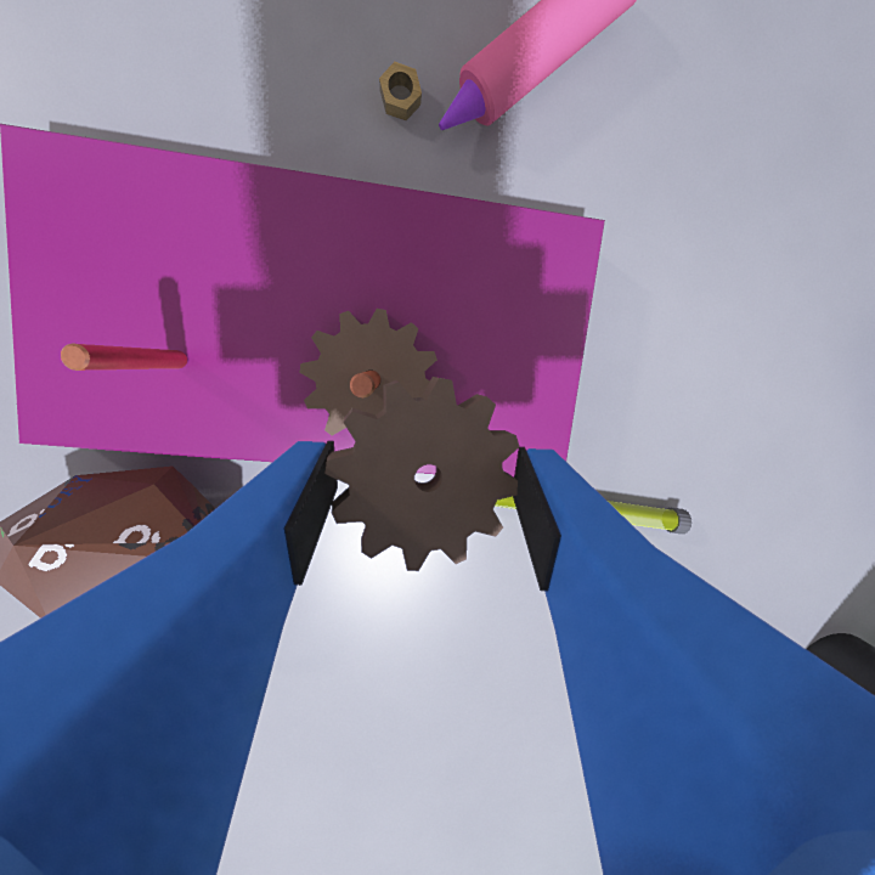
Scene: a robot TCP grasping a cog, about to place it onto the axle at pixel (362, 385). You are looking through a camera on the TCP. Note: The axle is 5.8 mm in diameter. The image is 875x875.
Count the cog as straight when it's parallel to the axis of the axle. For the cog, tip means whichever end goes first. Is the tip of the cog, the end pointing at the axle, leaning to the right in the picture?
No
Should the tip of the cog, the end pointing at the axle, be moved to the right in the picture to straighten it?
Yes
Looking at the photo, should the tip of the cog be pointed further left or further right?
It should be pointed further right.
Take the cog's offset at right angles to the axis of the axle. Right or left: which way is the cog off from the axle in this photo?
It's off to the right.
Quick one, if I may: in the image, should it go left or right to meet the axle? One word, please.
left
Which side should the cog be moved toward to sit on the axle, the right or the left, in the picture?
left
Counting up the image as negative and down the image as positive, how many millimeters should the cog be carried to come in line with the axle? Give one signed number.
-20.3 mm
